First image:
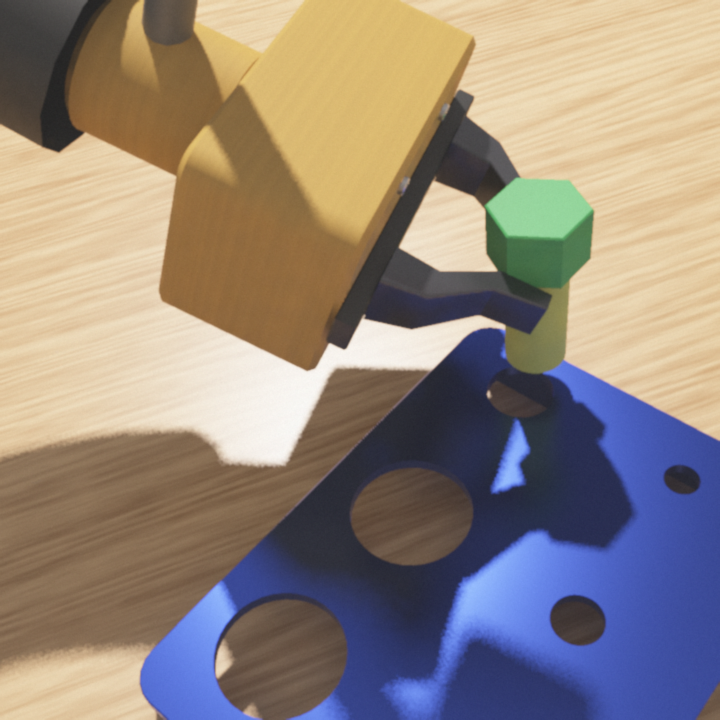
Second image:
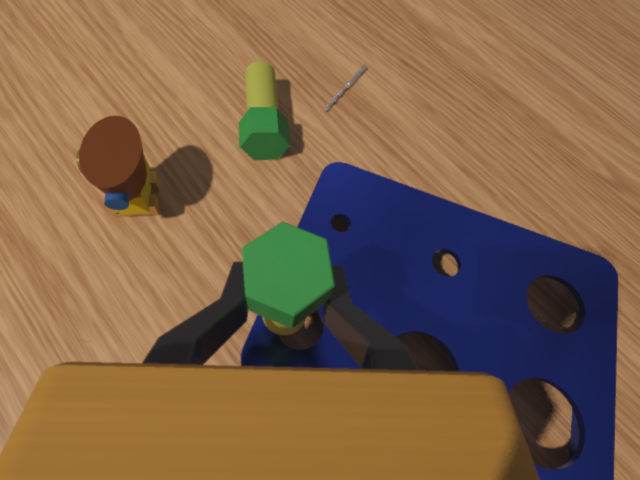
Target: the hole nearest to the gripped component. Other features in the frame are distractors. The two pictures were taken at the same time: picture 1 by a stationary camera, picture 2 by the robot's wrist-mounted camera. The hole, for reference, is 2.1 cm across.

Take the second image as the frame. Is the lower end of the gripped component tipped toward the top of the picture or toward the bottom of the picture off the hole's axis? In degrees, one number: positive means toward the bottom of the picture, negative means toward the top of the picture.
-2.1
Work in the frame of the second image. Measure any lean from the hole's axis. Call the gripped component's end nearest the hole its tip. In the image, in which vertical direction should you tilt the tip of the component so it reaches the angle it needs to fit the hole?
Down
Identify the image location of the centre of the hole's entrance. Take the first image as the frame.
[520, 391]
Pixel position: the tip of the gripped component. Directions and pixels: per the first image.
[535, 350]
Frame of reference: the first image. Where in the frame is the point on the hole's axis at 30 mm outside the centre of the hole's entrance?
[524, 326]
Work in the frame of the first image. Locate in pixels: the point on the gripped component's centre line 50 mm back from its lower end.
[538, 227]
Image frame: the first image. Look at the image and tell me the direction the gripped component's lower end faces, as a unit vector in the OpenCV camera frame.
[0.11, 0.67, 0.73]
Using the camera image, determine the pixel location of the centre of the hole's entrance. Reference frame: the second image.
[300, 325]
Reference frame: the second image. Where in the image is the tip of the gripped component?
[284, 312]
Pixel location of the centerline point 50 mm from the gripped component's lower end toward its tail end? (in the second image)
[287, 273]
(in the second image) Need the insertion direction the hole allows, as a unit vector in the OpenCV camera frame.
[-0.10, 0.43, 0.90]
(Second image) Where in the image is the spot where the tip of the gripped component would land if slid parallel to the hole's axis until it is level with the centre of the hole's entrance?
[283, 319]
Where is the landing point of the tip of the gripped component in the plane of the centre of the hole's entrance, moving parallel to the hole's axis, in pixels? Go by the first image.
[533, 375]
